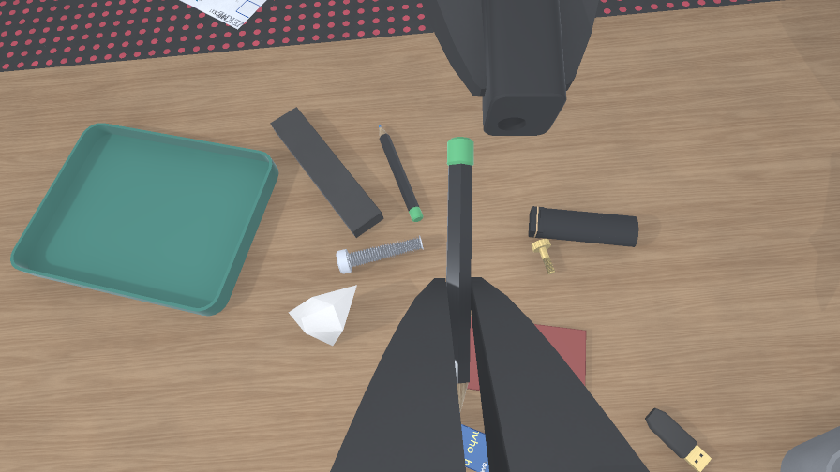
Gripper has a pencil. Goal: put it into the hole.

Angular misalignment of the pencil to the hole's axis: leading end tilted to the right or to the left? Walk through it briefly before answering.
Leading end at (460, 140)
50 mm back along its center line: (458, 275)
If it were straight, that would be at (463, 274)
The difference has a component of 6.3 px to the left
At about 2.84 px/mm, that's 6.3 / 2.84 = 2.2 mm
Its back end leans asin(2.2 / 50) = 3° that way, so its leading end points to the right
So: right

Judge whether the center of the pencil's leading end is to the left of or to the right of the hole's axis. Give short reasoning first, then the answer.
Leading end at (460, 140), hole at (511, 124)
Gap along the axis ≈ 3.2 mm
Pushed straight in, it lands at (460, 132)
Its miss has a component of 51.4 px to the left
Scale that way ≈ 2.77 px/mm
Offset = 51.4 / 2.77 = 18.6 mm
So: left

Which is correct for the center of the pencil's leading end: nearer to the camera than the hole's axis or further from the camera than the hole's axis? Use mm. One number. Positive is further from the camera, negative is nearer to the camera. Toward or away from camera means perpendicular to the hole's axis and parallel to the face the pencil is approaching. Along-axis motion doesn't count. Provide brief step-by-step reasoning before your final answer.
Leading end at (460, 140), hole at (511, 124)
Gap along the axis ≈ 3.2 mm
Pushed straight in, it lands at (460, 132)
Its miss has a component of 4.6 px further from the camera
Scale that way ≈ 1.2 px/mm
Offset = 4.6 / 1.2 = 3.8 mm
So: 3.8

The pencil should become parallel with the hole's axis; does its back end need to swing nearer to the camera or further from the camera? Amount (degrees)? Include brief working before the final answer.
If it were straight, the pencil would be seen about 66° from end-on
It's seen about 73° from end-on
Its back end leans 73 - 66 = 7° further from the camera, so its leading end points nearer to the camera
So: nearer, 7°

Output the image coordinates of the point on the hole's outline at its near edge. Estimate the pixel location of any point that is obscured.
(512, 117)

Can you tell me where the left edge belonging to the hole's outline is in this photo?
(497, 125)

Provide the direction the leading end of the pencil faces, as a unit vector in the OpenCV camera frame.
[0.02, -0.99, 0.10]

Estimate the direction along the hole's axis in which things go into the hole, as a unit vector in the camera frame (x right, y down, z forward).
[-0.01, -0.98, 0.22]

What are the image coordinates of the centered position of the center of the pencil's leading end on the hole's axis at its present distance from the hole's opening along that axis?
(512, 132)

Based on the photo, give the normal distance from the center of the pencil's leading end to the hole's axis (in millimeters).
19.0 mm
